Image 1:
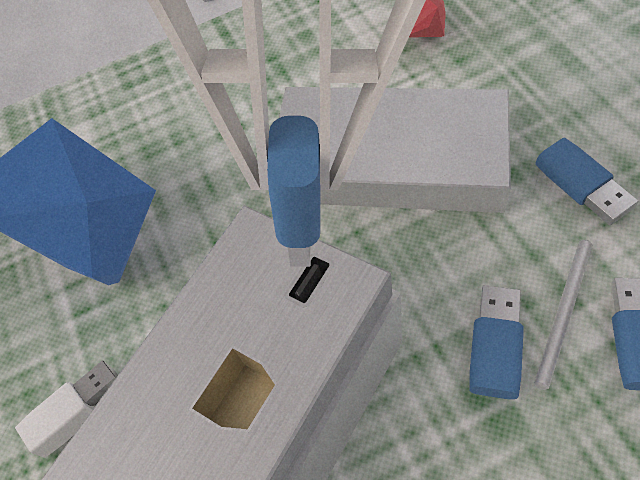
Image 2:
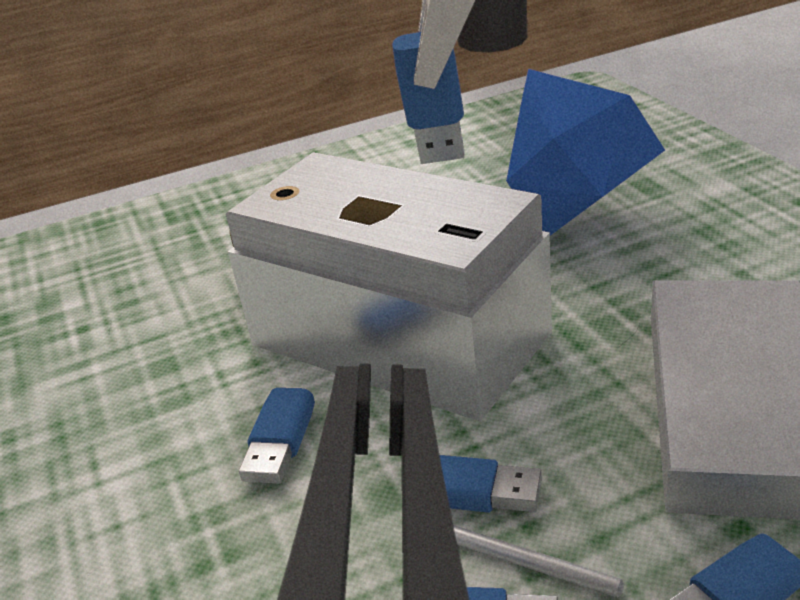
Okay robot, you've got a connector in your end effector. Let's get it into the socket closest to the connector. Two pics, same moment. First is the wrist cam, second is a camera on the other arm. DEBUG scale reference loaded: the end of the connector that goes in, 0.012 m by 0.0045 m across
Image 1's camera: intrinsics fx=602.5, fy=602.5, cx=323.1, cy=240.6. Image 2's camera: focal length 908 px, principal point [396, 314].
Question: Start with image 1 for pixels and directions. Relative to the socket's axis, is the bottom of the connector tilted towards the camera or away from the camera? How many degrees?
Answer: Away, 6°

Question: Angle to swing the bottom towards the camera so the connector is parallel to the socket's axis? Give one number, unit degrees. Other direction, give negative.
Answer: 6

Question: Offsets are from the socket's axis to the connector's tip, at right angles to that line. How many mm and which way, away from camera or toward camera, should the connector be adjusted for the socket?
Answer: 3.3 mm away from the camera.

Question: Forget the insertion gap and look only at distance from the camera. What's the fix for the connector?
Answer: Move it away from the camera.

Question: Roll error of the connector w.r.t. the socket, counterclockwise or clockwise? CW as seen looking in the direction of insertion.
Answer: Counterclockwise
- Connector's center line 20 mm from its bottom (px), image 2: [430, 91]
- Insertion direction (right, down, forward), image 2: [0.12, 0.81, 0.57]

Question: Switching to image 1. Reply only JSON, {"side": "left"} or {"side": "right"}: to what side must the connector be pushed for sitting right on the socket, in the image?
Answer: {"side": "left"}

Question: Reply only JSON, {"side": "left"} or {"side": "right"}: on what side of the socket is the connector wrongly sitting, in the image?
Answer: {"side": "right"}
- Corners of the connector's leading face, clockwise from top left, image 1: [290, 217], [311, 217], [310, 266], [289, 266]
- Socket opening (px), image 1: [309, 279]
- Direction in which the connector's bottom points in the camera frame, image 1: [0.00, 0.44, 0.90]
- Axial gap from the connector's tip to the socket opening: 24.6 mm
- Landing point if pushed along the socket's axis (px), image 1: [315, 289]
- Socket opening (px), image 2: [460, 231]
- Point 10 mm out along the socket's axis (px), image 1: [303, 261]

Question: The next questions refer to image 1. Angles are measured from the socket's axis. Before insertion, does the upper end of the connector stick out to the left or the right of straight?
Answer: right
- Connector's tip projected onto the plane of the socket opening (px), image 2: [450, 235]
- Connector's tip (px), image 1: [300, 241]
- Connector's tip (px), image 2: [442, 157]
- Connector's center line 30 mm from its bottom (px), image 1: [294, 165]
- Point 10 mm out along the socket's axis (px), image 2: [457, 201]
